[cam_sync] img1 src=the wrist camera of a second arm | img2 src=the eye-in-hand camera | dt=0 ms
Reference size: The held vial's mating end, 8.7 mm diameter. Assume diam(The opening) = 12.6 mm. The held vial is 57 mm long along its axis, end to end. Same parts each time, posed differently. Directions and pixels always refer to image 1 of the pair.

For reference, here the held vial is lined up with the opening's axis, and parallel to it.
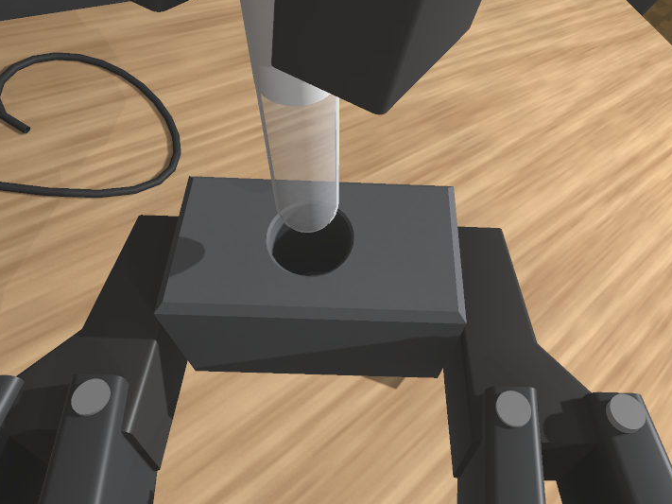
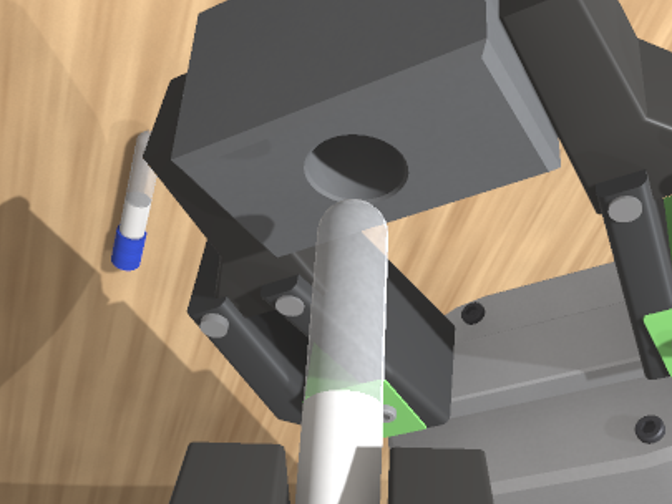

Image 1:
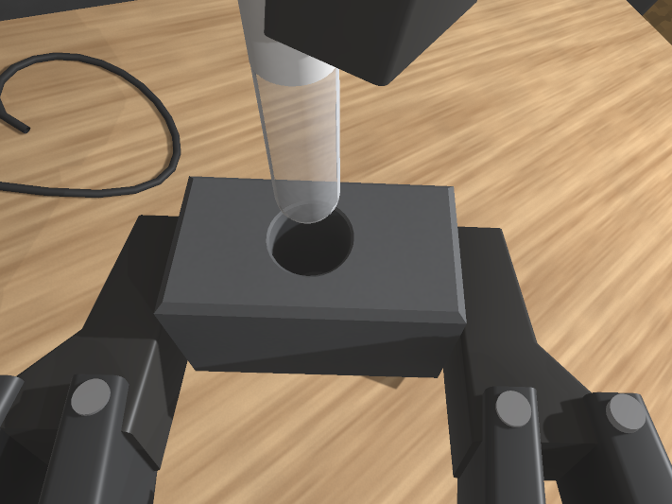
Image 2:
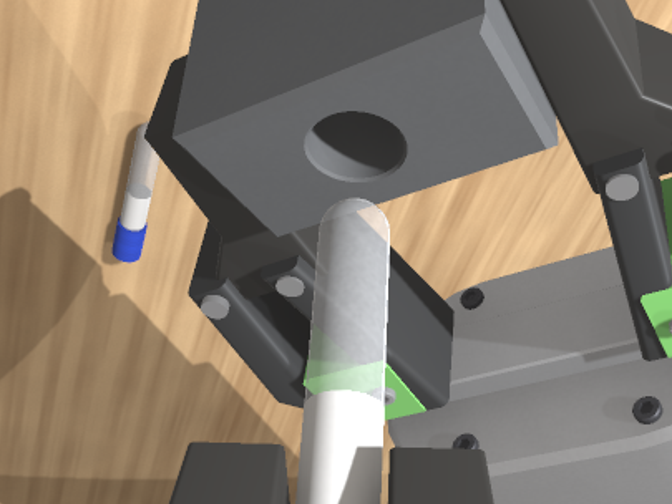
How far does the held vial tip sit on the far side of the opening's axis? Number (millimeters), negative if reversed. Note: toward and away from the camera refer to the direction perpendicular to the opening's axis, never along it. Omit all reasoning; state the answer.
-0.5
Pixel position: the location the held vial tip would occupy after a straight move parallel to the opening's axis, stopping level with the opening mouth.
[311, 239]

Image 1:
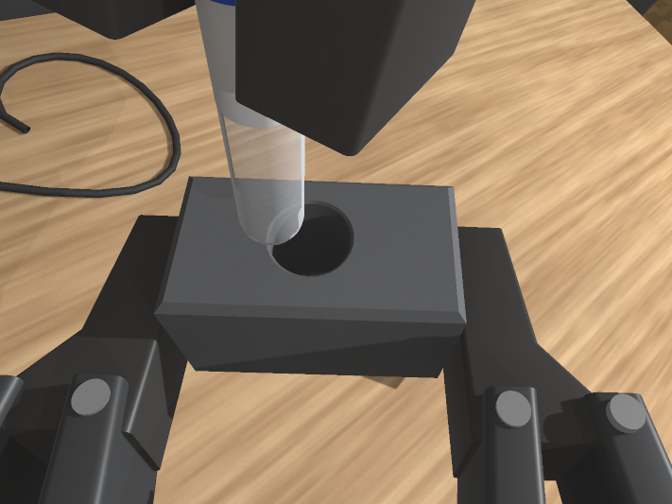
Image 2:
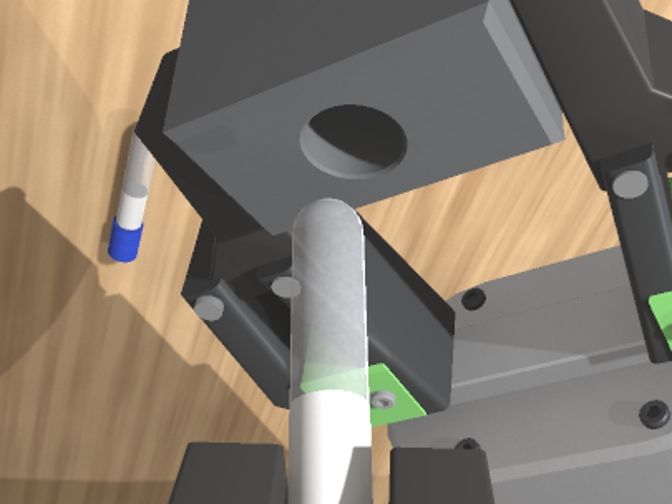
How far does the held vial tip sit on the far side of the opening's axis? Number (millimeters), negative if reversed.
-1.3
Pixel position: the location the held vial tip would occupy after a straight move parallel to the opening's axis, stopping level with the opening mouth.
[277, 249]

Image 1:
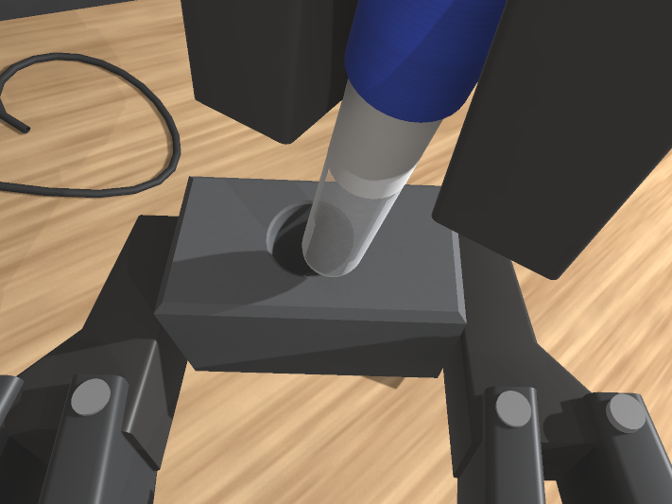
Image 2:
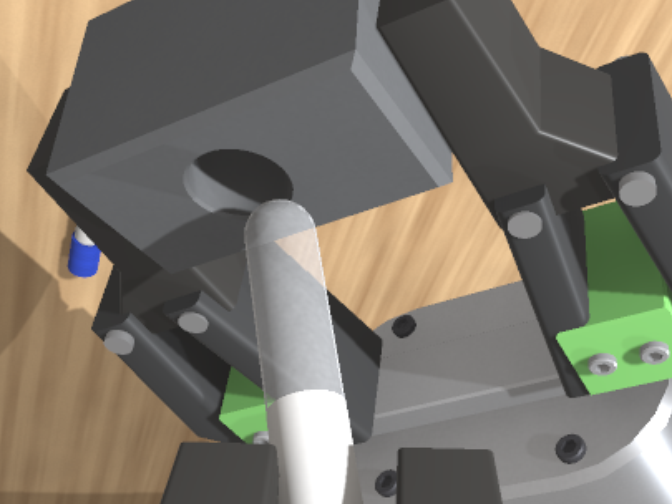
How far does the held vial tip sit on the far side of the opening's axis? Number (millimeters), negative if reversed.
-4.3
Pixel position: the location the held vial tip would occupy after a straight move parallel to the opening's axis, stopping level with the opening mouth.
[328, 261]

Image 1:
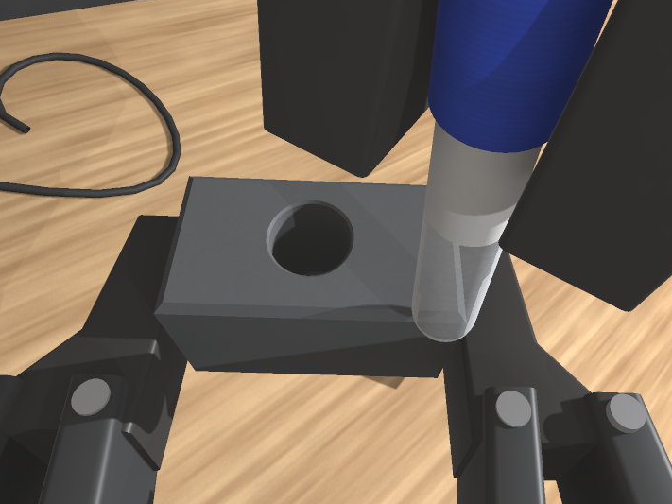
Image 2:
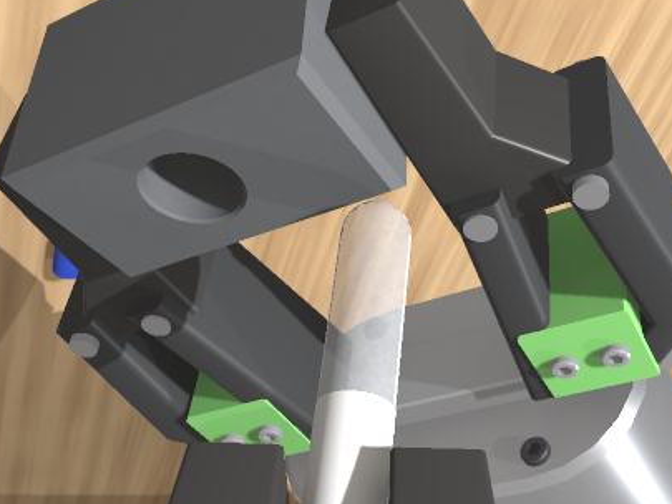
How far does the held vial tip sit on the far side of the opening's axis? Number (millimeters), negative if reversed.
-10.8
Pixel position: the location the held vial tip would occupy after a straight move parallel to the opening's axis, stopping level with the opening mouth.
[440, 322]
